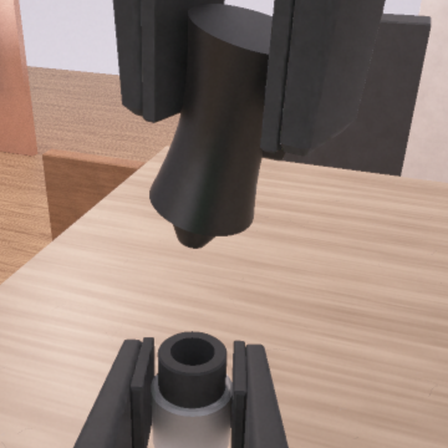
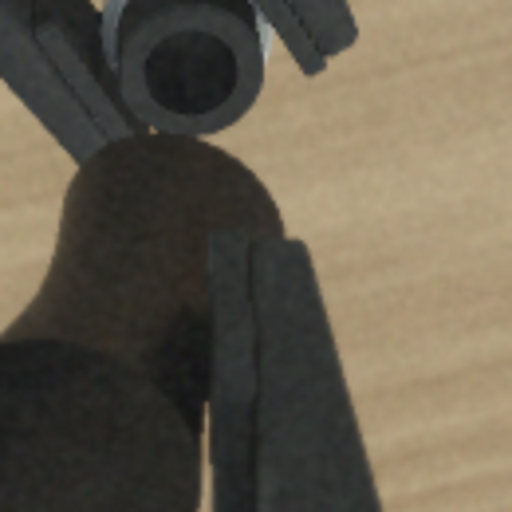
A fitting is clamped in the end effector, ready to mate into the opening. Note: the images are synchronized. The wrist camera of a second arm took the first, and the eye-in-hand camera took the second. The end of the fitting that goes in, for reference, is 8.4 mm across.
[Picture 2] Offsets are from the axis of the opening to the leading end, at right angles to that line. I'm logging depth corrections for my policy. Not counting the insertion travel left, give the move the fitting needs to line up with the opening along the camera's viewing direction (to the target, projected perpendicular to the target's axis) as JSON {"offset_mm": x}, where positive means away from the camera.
{"offset_mm": 2.0}

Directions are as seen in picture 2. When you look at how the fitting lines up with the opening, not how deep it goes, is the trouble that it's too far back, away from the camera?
No

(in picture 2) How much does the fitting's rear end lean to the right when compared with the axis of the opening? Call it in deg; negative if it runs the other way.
-15

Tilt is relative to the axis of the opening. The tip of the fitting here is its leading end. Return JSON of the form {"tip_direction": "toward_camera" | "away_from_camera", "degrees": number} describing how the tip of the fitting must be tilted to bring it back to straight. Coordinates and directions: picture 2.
{"tip_direction": "toward_camera", "degrees": 2}

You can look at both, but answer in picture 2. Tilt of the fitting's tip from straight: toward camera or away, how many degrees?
Away, 2°
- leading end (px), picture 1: (191, 239)
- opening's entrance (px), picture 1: (192, 351)
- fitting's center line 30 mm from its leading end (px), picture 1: (239, 73)
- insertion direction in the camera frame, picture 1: [-0.02, 0.87, 0.50]
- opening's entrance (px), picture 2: (190, 73)
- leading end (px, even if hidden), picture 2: (194, 191)
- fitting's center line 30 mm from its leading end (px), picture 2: (91, 405)
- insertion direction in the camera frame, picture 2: [0.00, -0.37, 0.93]
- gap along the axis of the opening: 25.9 mm
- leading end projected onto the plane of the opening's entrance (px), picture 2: (183, 54)
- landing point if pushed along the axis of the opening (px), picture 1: (190, 357)
